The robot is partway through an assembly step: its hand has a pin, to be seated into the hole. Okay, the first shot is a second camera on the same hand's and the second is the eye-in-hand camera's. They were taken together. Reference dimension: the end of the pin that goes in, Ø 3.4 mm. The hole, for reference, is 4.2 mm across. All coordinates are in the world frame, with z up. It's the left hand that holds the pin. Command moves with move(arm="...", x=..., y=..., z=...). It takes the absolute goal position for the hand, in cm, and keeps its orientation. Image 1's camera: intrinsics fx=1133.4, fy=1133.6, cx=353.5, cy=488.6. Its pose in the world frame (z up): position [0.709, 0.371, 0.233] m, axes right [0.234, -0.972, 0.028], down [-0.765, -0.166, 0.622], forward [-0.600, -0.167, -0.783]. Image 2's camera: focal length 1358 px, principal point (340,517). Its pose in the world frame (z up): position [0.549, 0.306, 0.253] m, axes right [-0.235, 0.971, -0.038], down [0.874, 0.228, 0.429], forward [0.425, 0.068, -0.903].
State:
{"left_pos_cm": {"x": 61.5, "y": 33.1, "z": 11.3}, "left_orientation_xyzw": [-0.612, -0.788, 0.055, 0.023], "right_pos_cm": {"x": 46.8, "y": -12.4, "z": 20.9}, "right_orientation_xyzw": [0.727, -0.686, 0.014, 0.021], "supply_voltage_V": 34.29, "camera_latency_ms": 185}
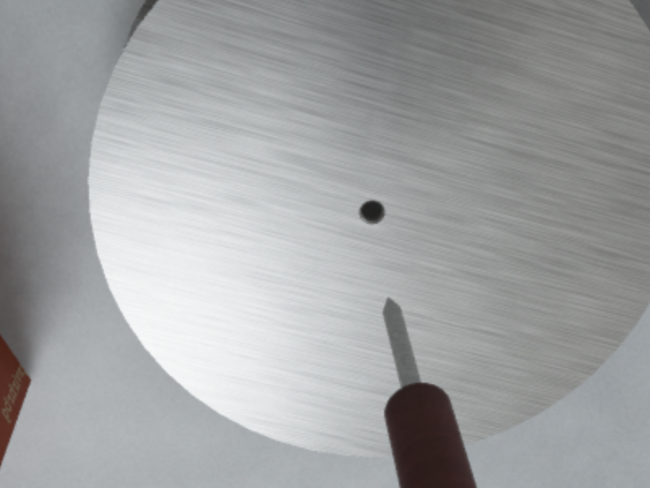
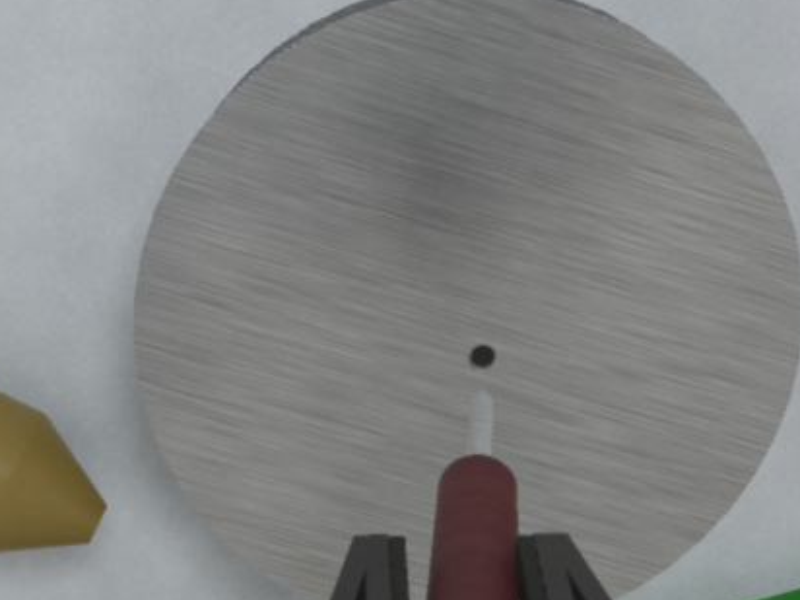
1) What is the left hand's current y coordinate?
33.1 cm

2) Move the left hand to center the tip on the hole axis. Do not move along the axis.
move(arm="left", x=61.8, y=33.4, z=11.3)
